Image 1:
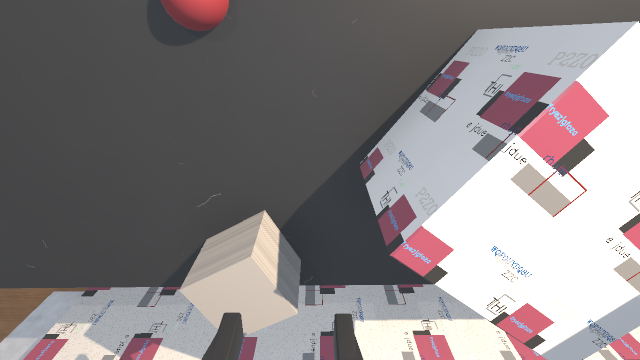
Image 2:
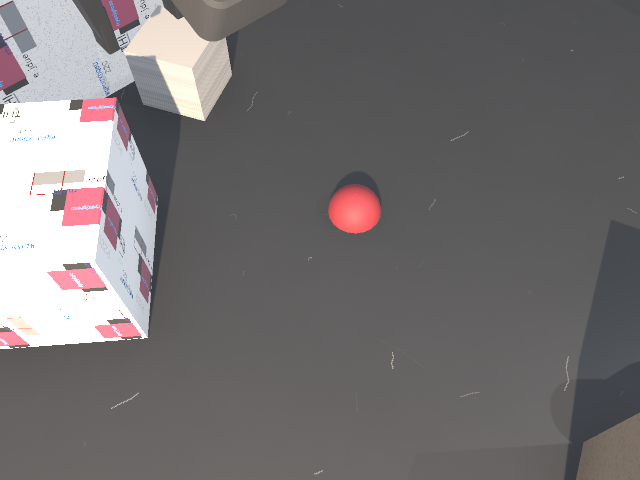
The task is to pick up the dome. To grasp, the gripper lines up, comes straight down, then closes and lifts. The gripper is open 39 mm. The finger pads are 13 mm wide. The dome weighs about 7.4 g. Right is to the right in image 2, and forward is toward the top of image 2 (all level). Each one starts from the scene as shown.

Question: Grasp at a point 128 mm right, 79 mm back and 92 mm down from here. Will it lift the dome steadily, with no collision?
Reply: No.

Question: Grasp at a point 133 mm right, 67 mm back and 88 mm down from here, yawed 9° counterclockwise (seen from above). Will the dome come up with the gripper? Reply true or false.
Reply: false

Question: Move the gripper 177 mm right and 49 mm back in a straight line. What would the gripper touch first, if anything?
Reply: Nothing
